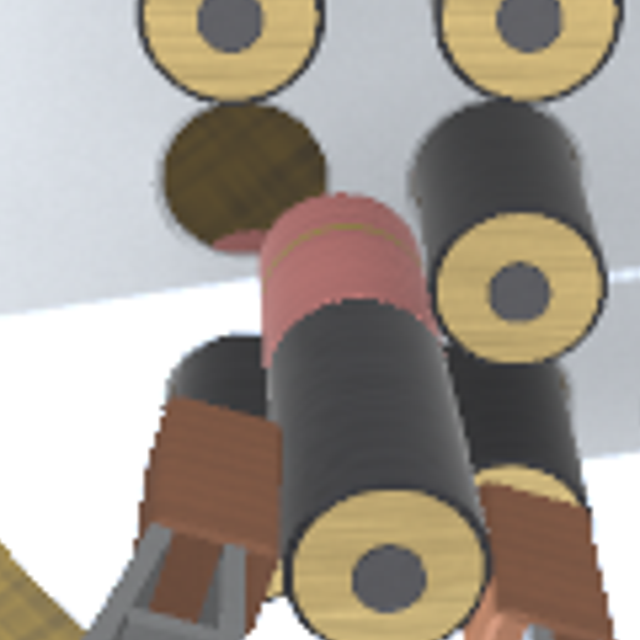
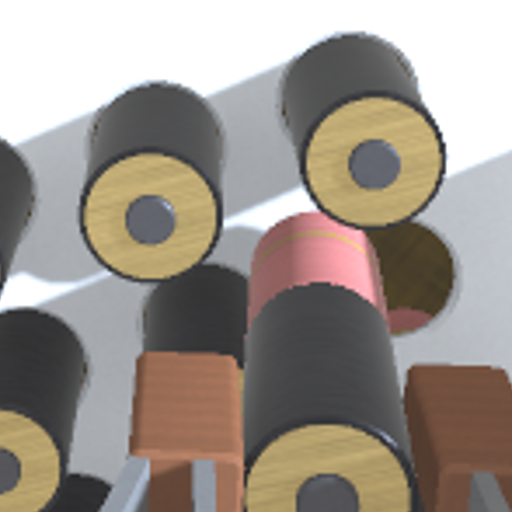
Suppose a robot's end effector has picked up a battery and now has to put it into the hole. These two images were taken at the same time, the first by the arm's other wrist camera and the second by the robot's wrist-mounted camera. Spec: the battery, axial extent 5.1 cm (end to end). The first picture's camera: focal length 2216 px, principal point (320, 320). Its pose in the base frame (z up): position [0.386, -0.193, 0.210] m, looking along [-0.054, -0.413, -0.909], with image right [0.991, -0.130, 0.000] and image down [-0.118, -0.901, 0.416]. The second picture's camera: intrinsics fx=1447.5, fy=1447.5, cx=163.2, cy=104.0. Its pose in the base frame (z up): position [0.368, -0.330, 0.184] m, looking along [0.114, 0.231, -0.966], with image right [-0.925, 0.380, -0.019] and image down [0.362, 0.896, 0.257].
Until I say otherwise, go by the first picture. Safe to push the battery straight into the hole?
Not yet. Tilt the battery's tail end 3° to the left, pivoting on its tip. Shift the battery 8.5 mm to the left and 5.4 mm nearer to the camera. Then slide it straight in.
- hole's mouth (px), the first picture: (244, 183)
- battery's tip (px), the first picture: (339, 266)
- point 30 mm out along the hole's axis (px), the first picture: (232, 325)
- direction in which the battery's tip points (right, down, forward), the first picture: [-0.06, -0.43, 0.90]
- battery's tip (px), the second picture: (314, 270)
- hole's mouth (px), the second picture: (391, 281)
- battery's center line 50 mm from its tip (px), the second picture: (327, 499)
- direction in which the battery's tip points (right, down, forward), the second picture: [0.08, -0.25, 0.96]
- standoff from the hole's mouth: 5.4 mm
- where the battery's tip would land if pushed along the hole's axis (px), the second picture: (310, 253)
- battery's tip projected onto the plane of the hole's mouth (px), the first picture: (338, 243)

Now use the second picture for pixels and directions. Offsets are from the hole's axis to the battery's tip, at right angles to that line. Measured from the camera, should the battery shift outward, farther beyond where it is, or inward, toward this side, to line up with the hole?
Outward

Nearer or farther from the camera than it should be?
nearer
